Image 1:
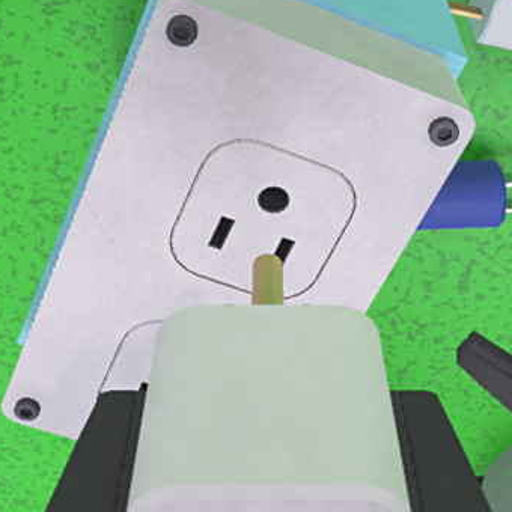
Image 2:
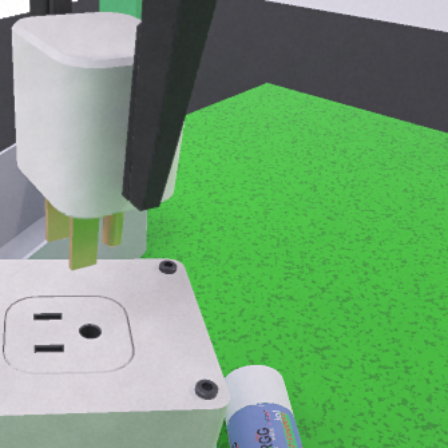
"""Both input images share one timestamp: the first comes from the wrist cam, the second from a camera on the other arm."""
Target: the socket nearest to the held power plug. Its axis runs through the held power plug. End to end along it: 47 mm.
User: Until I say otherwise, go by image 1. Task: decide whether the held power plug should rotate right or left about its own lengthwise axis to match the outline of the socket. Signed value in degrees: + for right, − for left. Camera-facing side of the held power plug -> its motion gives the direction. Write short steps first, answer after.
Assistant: Across its tip, its midline runs from [223, 293] to [311, 293]
Matched to the socket, that would run from [226, 279] to [307, 306]
So it's rolled about 23° left
=> 23

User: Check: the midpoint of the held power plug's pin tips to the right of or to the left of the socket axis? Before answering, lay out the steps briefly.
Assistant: Tip at [267, 293], socket at [261, 223]
Gap along the axis ≈ 25.6 mm
Pushed straight in, it lands at [267, 203]
Its miss has a component of 5.8 px right
Scale that way ≈ 5.21 px/mm
Offset = 5.8 / 5.21 = 1.1 mm
=> right

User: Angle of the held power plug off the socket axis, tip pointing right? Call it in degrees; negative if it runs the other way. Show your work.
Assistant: Tip at [267, 293]
30 mm back along its center line: [268, 449]
If it were straight, that would be at [267, 449]
The difference has a component of 0.7 px right
At about 7.79 px/mm, that's 0.7 / 7.79 = 0.1 mm
Its tail end leans asin(0.1 / 30) = 0° that way
=> 0

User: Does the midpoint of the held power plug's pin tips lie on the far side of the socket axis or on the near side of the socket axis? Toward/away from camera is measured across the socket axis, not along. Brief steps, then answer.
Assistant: Image 1: tip at [267, 293], socket at [261, 223]
Image 2: tip at [89, 247], socket at [68, 331]
Let g be the gap along the axis, d the offset away from image 1's camera, and s the offset to the right in image 1
s ≈ 1.1 mm
In image 1 it looks 11.1 mm out along the axis: 0.58 g + 0.82 d = 11.1
In image 2 it looks 19.9 mm out along the axis: 0.75 g - 0.29 d - 0.59 s = 19.9
Solving: g = 25.6 mm, d = -4.6 mm
=> near side
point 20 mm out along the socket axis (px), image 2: [69, 269]
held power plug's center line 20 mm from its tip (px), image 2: [93, 168]
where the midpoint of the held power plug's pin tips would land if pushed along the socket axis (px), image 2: [85, 329]
